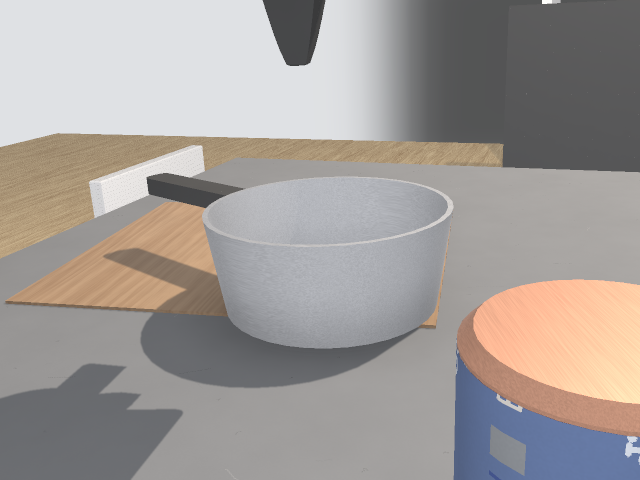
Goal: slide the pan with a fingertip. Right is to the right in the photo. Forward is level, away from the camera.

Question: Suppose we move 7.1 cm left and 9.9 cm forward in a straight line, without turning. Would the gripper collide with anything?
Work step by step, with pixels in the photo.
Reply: Path of the gripper's tip: [298, 65] to [199, 60]
Height above the table: 16.1 cm to 16.1 cm
Nothing is in the way.
Answer: No.
